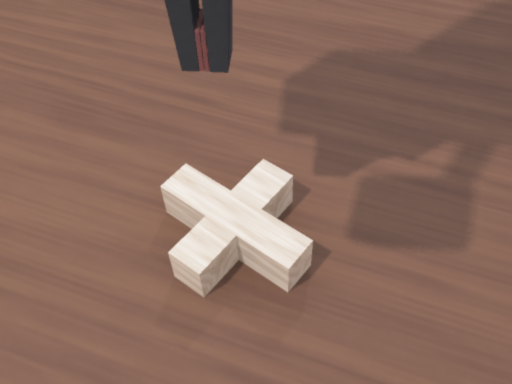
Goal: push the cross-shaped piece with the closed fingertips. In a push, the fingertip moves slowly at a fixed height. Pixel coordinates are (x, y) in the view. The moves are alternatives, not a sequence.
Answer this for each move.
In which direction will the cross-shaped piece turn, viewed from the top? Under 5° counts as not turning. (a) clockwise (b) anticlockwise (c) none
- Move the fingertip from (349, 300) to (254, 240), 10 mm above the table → c
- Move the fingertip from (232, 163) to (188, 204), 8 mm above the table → b
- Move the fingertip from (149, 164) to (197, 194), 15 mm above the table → c
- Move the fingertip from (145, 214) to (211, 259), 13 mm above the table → b
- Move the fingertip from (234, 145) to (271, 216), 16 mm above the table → a
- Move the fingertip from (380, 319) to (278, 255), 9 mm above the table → c
